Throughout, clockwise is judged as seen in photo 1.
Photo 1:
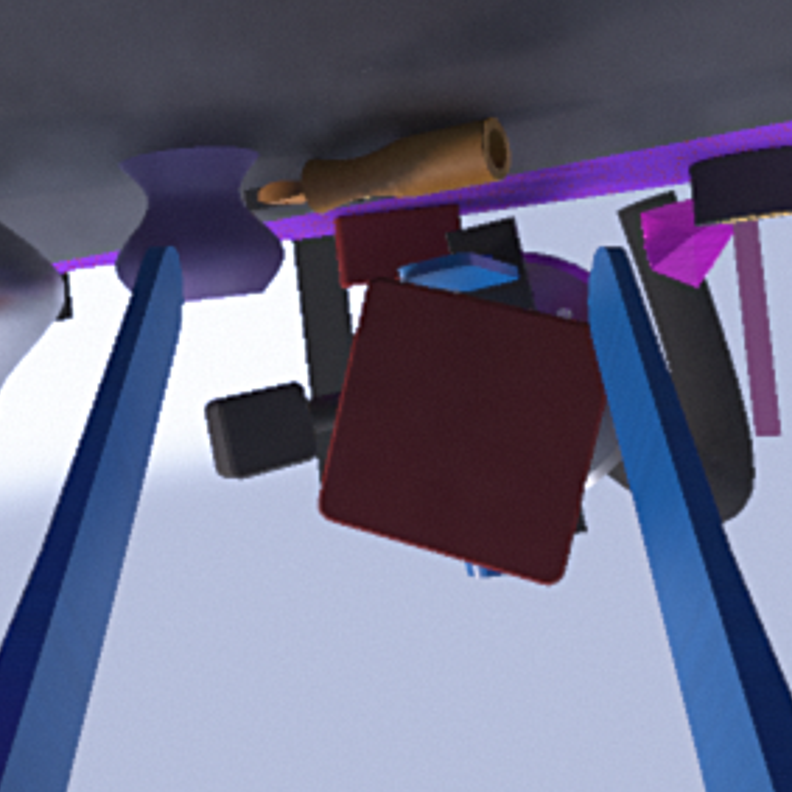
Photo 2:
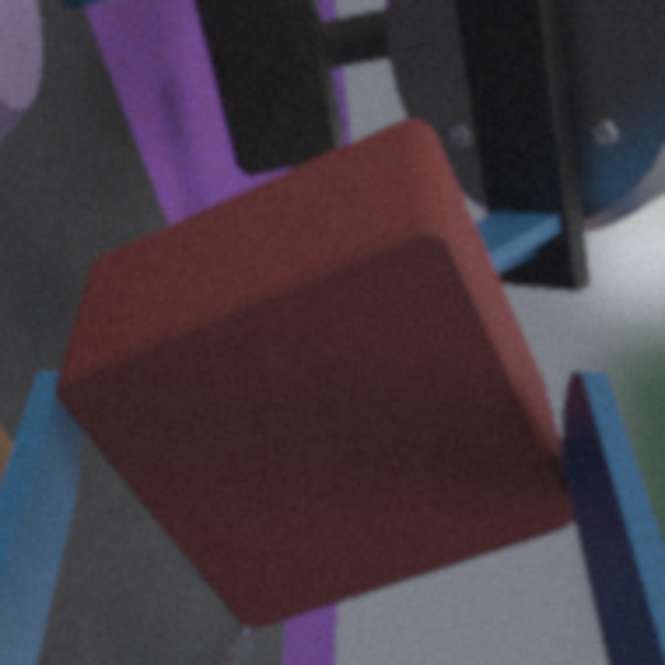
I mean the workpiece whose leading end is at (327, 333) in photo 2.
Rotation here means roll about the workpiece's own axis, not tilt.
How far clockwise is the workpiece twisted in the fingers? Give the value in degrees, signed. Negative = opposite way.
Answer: 26

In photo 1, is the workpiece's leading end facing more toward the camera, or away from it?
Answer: Toward
